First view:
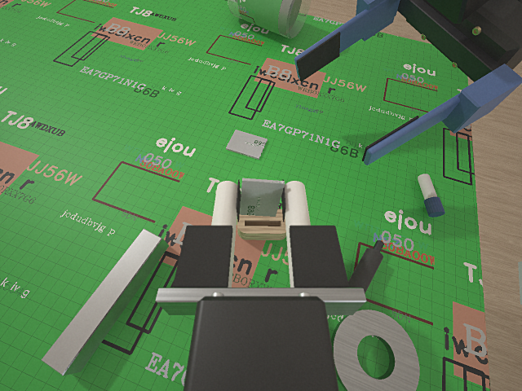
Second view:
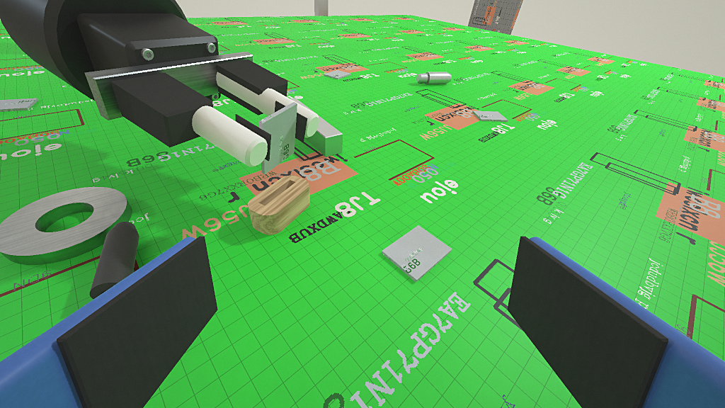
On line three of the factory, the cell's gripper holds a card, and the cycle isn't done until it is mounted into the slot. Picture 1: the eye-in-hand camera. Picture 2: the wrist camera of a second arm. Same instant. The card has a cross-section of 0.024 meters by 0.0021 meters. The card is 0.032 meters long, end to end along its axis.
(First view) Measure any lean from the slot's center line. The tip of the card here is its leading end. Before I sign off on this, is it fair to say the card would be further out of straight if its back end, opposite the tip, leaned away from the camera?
Yes
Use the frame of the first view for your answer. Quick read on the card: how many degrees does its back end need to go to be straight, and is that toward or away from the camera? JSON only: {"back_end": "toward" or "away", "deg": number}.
{"back_end": "toward", "deg": 13.1}
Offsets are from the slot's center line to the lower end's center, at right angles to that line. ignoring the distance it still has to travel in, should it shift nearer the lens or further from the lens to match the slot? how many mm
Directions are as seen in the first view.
further from the lens, 1.5 mm
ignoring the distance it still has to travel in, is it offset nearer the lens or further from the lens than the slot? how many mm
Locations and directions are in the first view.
nearer the lens, 1.5 mm
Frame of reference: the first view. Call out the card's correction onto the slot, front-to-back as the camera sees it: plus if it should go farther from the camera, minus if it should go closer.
+1.5 mm
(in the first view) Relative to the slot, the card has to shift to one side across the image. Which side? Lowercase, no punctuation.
right
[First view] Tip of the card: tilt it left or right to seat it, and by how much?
Right by 3.2°
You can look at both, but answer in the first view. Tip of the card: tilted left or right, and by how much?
Left by 3.2°
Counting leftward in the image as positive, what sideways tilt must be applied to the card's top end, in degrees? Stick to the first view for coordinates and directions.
3.2°
